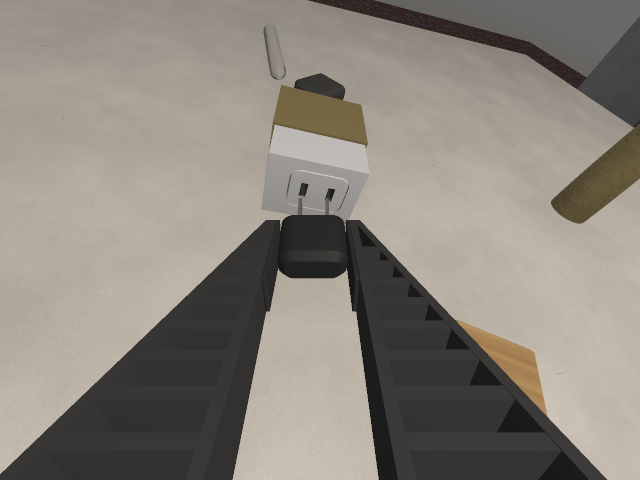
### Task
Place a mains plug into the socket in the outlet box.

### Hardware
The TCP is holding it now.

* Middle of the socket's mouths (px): (316, 192)
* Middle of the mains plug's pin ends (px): (313, 202)
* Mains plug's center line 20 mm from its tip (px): (313, 232)
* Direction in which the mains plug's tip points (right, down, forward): [0.00, -0.71, 0.70]
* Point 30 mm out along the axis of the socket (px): (315, 241)
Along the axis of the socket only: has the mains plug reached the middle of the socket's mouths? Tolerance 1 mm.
Yes
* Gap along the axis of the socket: 0 mm
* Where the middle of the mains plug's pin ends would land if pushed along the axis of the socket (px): (313, 202)
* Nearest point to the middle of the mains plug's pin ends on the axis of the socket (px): (316, 193)
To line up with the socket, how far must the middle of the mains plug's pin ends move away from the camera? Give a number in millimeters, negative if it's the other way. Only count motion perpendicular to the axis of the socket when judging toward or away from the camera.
-6
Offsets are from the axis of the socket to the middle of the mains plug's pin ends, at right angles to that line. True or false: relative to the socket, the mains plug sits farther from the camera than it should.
True
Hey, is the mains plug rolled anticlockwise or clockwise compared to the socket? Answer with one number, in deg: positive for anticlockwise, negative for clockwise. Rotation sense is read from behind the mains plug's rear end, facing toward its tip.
14
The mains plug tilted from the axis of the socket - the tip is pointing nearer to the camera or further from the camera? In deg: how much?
3 deg further
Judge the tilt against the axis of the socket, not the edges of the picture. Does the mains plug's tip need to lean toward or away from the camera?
It needs to lean toward the camera.
